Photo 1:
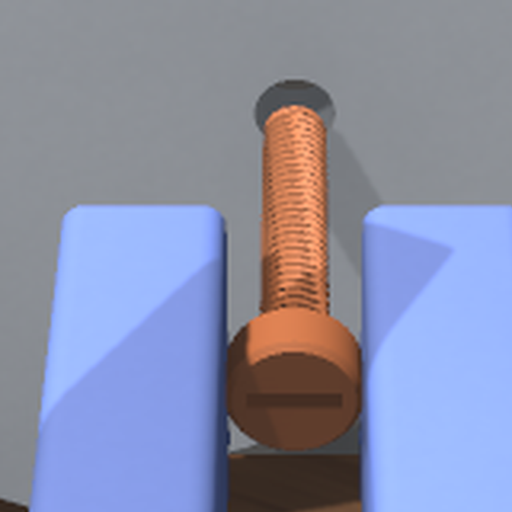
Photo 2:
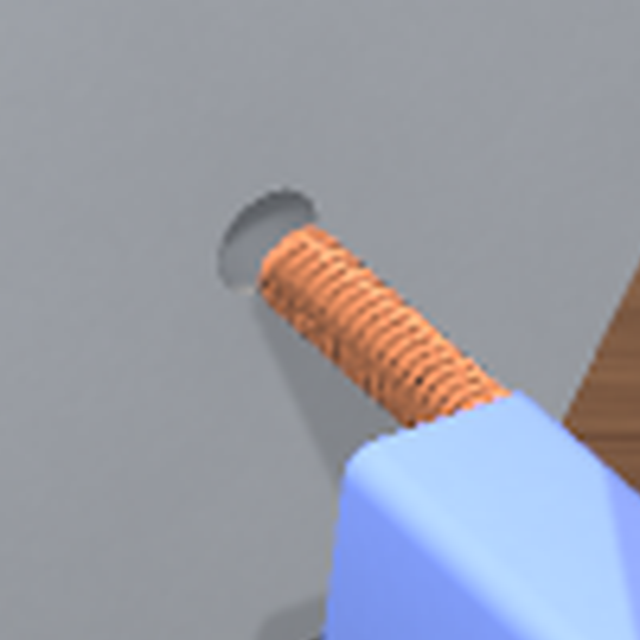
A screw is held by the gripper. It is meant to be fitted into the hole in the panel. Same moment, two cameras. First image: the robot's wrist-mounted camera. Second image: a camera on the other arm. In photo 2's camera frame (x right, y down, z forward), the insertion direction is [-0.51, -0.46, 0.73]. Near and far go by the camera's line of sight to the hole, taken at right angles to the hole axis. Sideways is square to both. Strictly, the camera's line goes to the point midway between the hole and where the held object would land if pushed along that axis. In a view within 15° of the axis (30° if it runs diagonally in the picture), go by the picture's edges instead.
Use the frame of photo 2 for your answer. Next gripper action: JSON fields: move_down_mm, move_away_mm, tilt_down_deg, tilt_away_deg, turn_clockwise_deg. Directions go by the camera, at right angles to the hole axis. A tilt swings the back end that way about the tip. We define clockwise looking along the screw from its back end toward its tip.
{"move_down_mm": 0.0, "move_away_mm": 0.0, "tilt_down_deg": 0, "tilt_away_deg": 0, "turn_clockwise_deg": 0}
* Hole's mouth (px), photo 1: (294, 114)
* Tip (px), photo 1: (294, 131)
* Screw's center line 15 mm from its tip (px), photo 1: (294, 273)
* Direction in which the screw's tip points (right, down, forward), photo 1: [0.00, -0.57, 0.82]
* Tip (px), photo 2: (294, 265)
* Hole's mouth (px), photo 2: (267, 241)
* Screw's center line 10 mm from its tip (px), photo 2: (435, 392)
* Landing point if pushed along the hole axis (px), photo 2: (267, 241)
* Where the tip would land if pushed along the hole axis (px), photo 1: (294, 113)
